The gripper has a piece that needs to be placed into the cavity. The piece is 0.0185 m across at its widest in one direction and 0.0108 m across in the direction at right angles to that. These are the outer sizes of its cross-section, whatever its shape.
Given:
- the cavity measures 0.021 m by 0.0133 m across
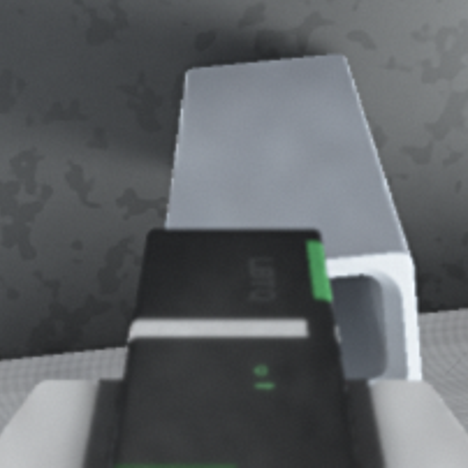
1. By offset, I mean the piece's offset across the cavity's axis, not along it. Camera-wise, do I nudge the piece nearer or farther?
farther
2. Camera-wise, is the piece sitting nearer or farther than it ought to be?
nearer
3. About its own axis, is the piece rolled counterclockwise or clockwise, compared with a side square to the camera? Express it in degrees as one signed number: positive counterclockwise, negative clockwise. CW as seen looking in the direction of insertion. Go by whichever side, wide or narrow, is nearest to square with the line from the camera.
0.0
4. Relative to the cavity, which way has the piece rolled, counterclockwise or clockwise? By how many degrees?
Clockwise, 6.1°
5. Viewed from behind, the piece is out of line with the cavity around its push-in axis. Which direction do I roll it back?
Counterclockwise
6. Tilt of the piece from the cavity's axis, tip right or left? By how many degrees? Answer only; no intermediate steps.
0.0°
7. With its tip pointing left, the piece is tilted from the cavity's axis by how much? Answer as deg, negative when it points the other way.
0.0
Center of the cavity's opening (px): (292, 346)
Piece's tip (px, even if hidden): (234, 270)
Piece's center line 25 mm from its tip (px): (234, 446)
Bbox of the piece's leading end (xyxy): [154, 230, 314, 309]
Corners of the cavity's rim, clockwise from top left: (189, 300), (383, 282), (392, 390), (203, 407)
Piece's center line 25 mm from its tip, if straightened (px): (234, 446)
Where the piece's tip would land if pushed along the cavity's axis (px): (234, 269)
